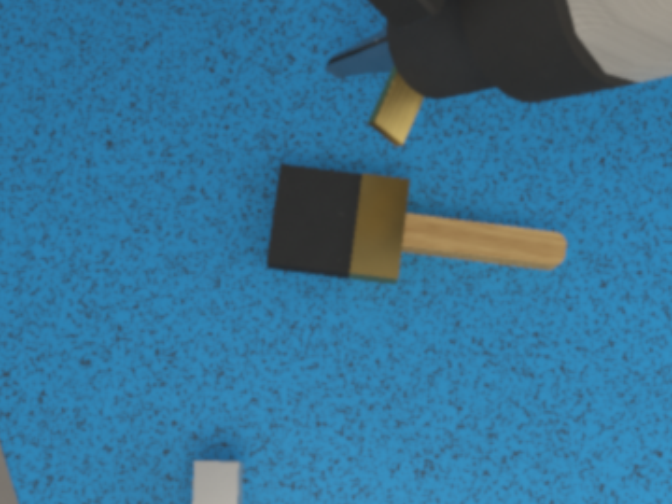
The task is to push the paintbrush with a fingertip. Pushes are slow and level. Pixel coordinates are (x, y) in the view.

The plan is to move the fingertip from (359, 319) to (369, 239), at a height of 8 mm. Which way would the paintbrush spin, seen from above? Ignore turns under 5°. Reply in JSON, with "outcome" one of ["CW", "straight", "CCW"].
{"outcome": "CW"}
